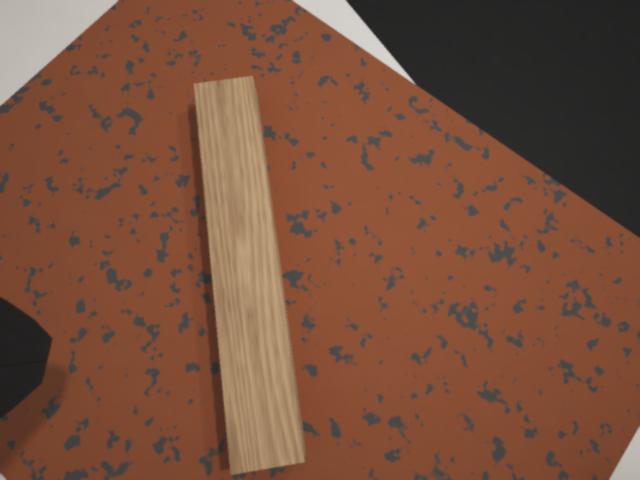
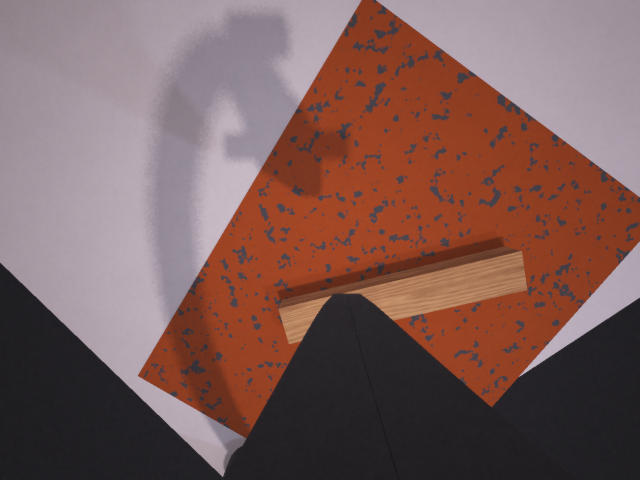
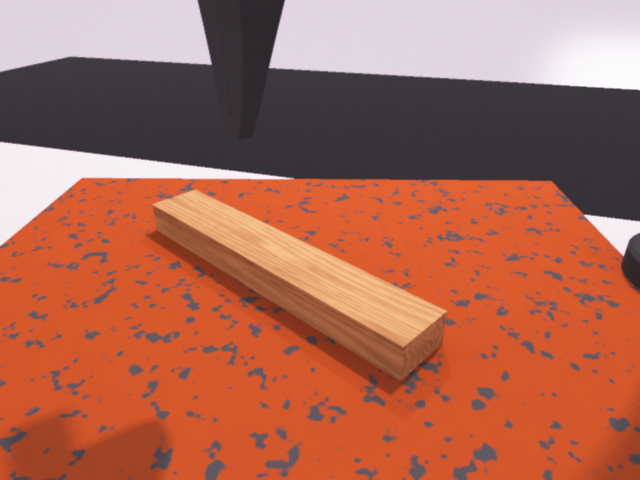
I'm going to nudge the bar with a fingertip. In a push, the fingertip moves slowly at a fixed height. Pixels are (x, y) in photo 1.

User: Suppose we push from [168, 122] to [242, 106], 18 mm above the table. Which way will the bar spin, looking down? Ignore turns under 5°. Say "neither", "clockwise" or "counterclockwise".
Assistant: clockwise
